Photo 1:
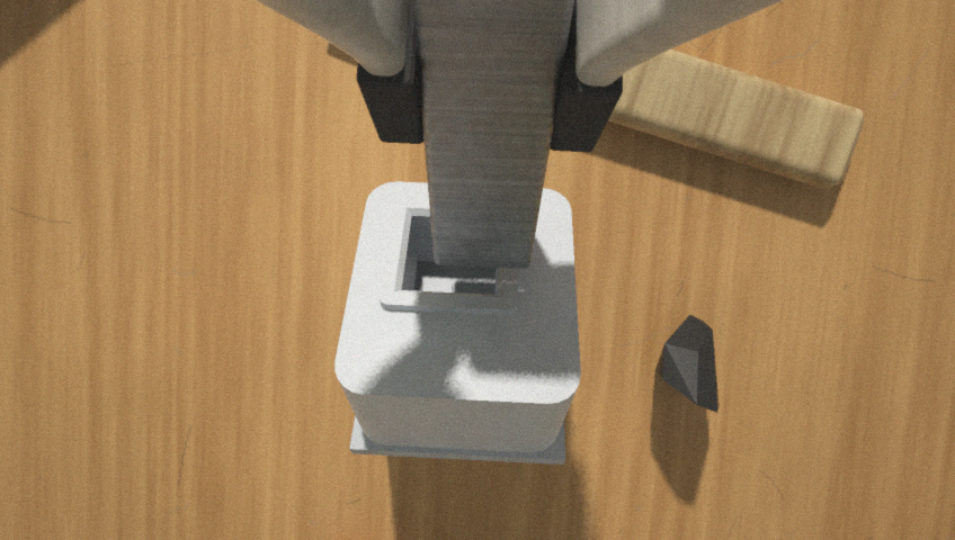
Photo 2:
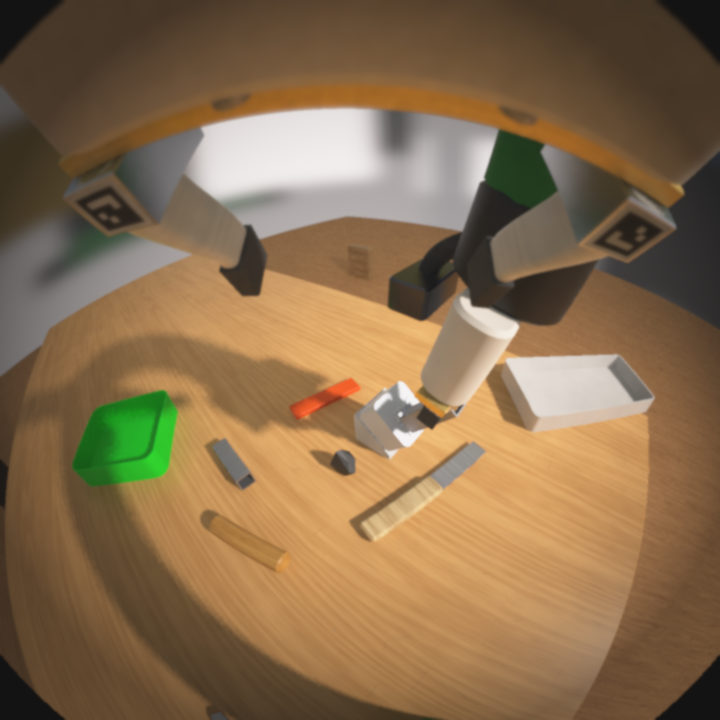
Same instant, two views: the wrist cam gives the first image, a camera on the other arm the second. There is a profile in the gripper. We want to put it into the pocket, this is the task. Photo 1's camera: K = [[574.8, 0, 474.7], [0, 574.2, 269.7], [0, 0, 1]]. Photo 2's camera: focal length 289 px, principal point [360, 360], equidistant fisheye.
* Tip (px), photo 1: [483, 228]
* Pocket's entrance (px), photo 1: [452, 250]
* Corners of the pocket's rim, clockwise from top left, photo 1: [411, 212], [499, 216], [497, 291], [400, 287]
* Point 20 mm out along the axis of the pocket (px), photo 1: [450, 189]
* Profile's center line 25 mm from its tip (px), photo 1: [487, 142]
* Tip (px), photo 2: [411, 419]
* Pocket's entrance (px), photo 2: [410, 415]
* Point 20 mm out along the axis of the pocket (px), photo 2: [422, 410]
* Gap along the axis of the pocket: 5.9 mm
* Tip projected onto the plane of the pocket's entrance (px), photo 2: [408, 421]
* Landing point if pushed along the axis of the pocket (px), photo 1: [482, 244]

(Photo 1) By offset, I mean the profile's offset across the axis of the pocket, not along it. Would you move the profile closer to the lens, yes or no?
Yes

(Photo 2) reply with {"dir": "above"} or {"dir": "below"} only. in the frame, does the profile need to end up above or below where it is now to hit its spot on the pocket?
{"dir": "above"}

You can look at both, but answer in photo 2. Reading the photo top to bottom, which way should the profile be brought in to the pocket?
Toward the top
